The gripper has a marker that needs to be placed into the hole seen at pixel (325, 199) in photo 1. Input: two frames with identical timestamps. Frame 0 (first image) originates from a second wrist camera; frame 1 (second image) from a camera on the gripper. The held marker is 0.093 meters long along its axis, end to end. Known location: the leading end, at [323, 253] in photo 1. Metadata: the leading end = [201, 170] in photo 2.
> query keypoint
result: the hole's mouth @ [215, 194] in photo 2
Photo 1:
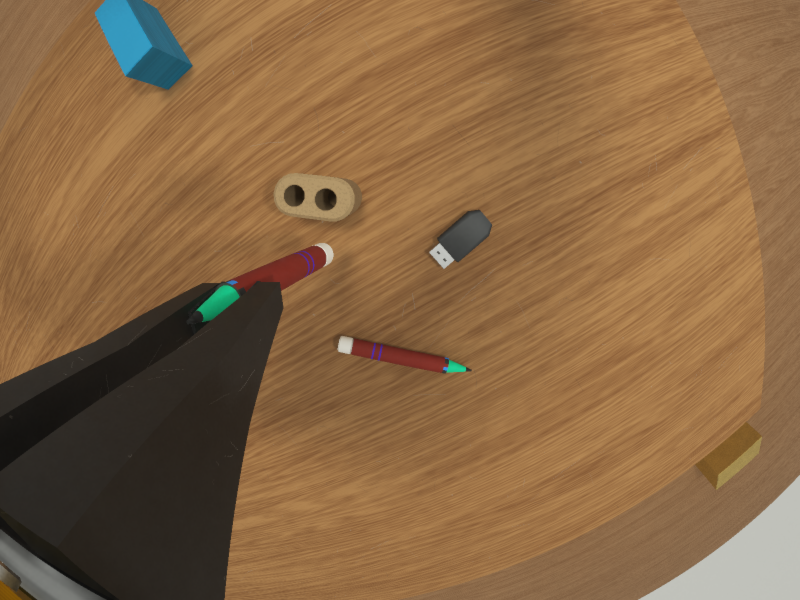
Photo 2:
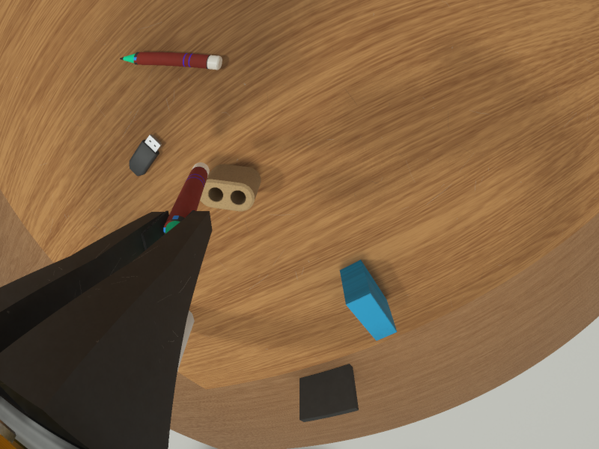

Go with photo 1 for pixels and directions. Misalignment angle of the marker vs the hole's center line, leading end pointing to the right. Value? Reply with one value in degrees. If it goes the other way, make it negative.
11
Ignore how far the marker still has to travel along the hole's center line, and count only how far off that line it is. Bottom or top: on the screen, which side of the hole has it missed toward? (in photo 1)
bottom
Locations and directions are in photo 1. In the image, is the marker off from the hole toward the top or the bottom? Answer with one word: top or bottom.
bottom
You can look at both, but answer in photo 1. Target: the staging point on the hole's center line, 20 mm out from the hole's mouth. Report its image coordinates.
[316, 201]
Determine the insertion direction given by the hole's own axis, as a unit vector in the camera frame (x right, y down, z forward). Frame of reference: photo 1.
[0.00, -0.31, 0.95]
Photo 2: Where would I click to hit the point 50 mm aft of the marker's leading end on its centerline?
[186, 203]
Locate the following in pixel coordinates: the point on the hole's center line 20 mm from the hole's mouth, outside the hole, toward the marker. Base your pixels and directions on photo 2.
[207, 207]
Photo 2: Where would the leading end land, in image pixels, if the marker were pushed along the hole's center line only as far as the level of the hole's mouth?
[209, 162]
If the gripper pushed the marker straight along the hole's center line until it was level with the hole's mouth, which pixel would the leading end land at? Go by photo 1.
[330, 247]
